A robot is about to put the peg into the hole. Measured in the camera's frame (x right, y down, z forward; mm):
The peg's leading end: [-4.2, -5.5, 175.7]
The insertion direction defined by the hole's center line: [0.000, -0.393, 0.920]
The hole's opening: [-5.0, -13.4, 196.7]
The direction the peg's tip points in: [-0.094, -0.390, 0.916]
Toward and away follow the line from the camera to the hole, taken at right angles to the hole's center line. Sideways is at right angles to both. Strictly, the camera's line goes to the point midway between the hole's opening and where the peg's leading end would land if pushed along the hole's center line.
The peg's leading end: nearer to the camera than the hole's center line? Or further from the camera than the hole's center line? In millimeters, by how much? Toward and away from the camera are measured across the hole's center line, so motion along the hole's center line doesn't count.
Nearer, 1.0 mm

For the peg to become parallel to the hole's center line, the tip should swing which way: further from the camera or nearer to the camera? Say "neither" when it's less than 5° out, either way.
neither

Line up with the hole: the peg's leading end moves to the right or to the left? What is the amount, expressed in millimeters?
Left, 0.7 mm

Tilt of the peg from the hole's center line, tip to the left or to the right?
Left
